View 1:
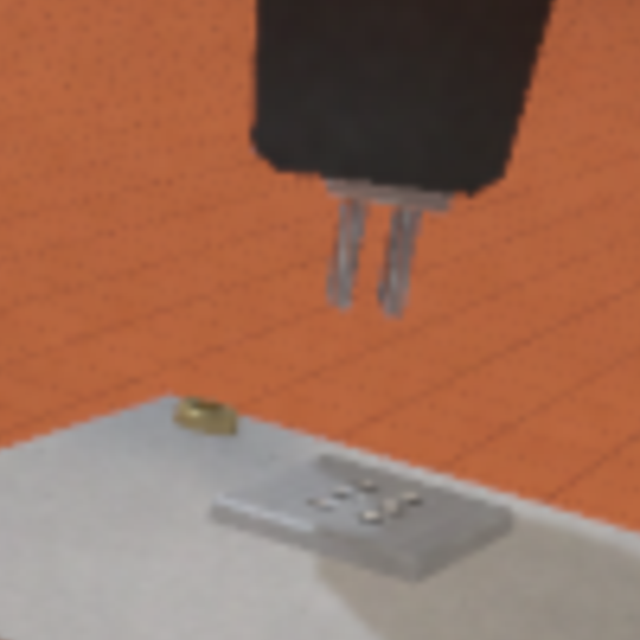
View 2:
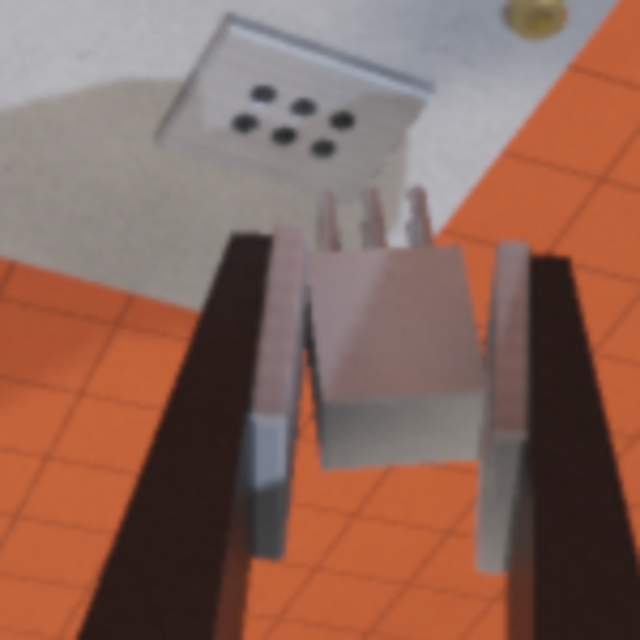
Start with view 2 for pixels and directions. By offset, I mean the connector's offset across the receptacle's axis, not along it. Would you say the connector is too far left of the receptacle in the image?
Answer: No

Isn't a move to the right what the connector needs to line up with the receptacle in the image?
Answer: No

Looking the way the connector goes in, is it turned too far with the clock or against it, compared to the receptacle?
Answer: Against it

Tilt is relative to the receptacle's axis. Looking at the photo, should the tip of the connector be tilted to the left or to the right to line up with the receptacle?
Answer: To the right.

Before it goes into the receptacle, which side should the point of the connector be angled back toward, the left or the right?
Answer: It should be angled back toward the right.

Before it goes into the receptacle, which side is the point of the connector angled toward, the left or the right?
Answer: It's angled toward the left.

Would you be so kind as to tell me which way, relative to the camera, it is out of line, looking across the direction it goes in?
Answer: Toward the camera

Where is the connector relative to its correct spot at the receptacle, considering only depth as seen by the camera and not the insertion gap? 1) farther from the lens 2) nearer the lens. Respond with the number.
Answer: 2

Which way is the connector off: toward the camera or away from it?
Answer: Toward the camera, 2 mm.
